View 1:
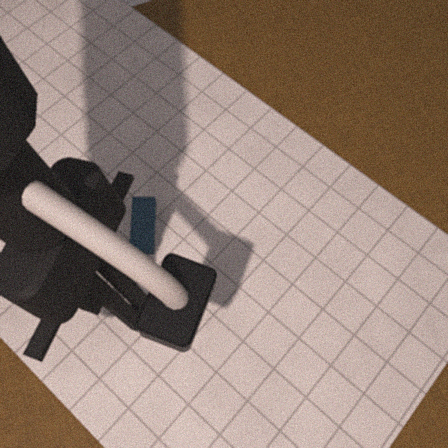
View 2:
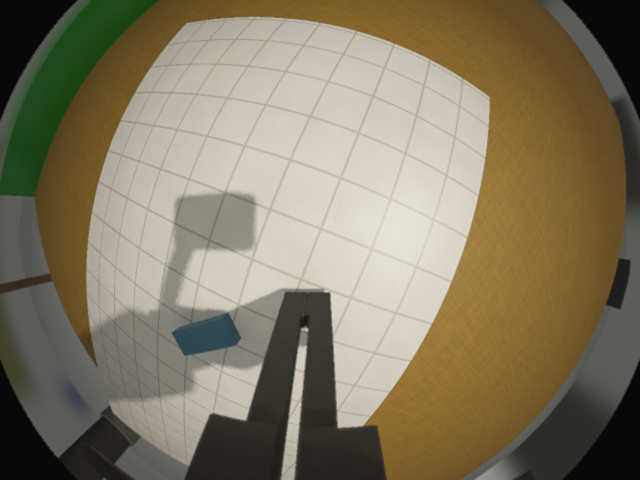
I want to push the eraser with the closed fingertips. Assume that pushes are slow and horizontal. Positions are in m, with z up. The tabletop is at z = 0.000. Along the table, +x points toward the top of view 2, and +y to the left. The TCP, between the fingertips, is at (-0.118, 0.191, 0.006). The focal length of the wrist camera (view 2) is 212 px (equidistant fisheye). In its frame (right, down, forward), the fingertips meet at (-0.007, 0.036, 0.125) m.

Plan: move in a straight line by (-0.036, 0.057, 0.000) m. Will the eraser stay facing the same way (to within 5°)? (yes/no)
no
